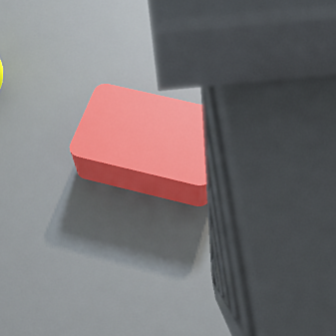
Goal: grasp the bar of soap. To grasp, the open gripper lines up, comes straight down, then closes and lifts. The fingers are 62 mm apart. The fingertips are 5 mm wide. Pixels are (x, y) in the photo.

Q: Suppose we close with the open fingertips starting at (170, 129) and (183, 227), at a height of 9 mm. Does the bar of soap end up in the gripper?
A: No.
